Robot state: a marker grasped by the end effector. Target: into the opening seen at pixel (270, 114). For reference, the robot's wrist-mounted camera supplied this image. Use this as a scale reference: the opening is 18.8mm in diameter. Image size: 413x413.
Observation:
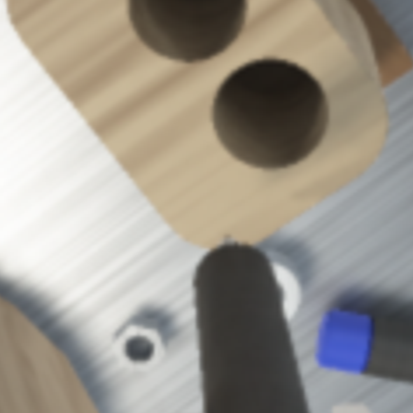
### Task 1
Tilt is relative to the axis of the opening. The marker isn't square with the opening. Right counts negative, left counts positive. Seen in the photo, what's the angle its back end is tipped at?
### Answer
-4°
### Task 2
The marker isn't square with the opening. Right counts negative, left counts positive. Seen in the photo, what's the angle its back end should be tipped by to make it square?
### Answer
4°
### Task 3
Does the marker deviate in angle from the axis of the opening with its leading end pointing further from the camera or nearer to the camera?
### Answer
Further
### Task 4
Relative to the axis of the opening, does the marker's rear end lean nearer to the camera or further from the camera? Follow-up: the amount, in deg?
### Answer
6° nearer
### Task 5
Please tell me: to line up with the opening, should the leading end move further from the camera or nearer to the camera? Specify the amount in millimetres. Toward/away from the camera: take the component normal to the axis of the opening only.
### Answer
17 mm nearer
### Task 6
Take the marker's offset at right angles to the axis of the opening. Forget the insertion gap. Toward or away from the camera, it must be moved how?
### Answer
Toward the camera
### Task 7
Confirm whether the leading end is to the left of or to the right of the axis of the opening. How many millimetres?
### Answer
6 mm left
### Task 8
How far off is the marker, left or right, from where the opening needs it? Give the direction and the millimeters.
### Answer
6 mm left
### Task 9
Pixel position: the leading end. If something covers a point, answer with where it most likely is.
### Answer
[227, 238]
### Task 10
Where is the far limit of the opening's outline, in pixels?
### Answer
[269, 169]
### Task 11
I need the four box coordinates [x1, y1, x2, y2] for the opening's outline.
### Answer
[211, 58, 329, 169]
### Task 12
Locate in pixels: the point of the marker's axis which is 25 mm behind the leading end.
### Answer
[236, 294]
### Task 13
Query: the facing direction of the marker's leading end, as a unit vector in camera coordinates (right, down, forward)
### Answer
[-0.10, -0.21, 0.97]
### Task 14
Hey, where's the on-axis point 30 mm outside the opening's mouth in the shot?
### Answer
[271, 182]
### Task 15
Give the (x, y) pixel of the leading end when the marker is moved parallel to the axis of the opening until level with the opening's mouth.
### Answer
[229, 212]
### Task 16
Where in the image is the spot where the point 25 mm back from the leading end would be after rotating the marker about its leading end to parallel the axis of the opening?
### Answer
[223, 310]
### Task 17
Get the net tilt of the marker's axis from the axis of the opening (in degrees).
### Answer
7
